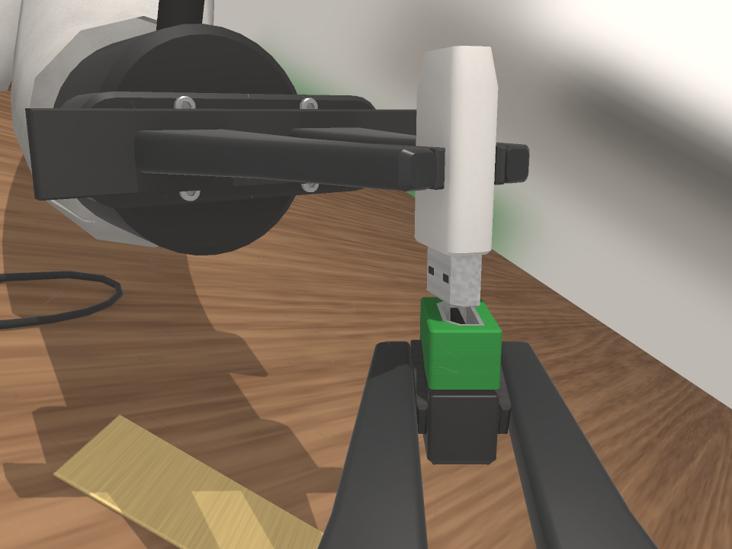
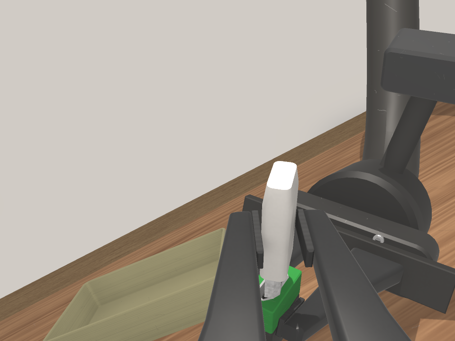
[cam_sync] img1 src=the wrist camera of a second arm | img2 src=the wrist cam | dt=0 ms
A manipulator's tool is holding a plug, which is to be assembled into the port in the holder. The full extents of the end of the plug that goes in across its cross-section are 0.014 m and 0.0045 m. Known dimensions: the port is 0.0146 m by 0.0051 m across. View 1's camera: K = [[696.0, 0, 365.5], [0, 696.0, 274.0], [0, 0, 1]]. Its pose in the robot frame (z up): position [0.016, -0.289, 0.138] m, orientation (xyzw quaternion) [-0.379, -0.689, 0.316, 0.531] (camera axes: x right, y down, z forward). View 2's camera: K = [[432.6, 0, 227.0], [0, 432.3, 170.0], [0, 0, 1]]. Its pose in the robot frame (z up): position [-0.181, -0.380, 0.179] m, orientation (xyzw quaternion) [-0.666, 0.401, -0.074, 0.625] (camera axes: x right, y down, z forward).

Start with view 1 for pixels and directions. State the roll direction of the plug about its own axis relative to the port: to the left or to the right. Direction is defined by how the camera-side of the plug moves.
right
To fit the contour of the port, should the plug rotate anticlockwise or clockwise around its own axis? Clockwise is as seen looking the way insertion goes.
clockwise
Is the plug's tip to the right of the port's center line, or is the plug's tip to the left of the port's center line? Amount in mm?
left, 1.6 mm
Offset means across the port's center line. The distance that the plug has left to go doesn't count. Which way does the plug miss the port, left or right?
left
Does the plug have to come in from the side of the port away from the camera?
Yes
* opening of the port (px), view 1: [458, 311]
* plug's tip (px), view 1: [449, 297]
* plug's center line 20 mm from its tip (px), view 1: [452, 181]
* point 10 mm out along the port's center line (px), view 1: [460, 255]
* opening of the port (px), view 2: [272, 283]
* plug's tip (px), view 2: [275, 282]
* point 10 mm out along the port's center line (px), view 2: [273, 261]
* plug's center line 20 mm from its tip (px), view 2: [278, 234]
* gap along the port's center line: 2.3 mm
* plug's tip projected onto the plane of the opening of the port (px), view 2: [275, 287]
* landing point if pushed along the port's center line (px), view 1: [449, 310]
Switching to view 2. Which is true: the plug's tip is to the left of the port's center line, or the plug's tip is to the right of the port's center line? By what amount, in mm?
right, 0.9 mm
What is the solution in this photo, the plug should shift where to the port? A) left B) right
A
